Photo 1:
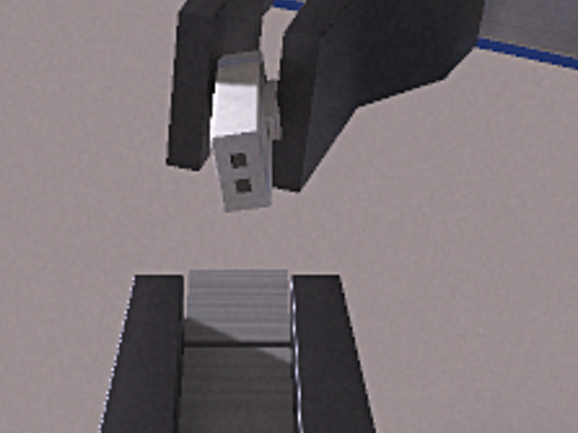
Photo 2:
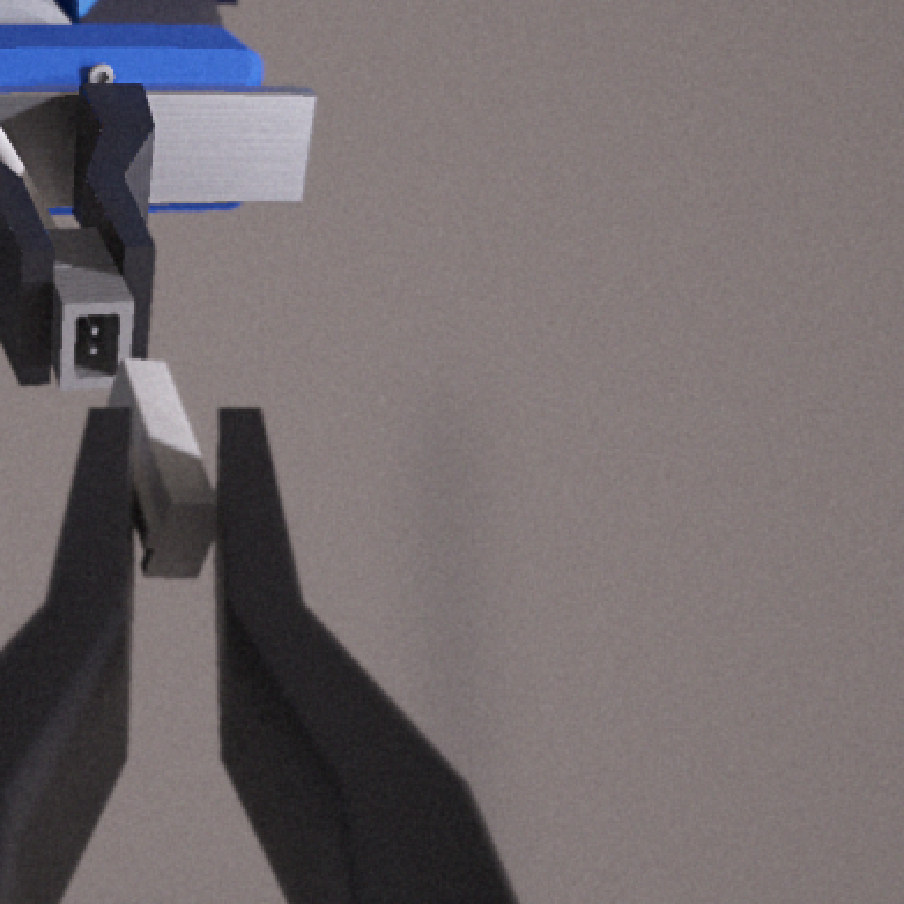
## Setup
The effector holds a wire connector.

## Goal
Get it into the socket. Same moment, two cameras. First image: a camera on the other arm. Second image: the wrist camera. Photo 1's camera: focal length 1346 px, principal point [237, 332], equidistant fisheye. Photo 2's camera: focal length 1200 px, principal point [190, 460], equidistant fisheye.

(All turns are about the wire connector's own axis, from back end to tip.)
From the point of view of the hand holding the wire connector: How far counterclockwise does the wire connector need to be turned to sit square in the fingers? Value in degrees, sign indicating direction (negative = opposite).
16.2
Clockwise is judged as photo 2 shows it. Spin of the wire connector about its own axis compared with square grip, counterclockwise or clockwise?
Clockwise
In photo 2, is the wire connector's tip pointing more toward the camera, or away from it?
Away
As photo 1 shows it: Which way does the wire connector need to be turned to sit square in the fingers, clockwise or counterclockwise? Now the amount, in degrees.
16.2° clockwise
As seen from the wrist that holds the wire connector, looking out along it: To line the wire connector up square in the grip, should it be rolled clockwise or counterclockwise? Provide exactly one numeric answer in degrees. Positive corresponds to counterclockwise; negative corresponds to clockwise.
16.2
